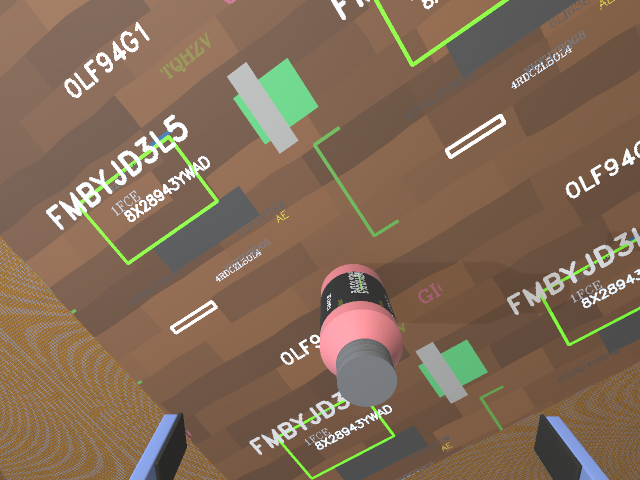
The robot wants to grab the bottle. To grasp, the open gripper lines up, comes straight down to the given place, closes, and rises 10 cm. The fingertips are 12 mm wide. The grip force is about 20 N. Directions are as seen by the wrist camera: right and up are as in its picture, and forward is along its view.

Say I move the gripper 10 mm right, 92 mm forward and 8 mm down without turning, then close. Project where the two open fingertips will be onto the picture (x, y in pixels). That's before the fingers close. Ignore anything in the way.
(265, 358) and (457, 359)

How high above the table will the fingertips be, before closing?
78 mm

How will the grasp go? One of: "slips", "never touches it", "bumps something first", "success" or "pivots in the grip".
success

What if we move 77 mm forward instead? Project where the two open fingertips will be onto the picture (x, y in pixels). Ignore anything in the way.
(240, 352) and (447, 353)

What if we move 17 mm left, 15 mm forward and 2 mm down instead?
(149, 413) and (458, 415)

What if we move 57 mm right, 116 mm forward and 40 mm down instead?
(353, 402) and (525, 403)

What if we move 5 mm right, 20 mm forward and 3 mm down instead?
(219, 410) and (516, 411)
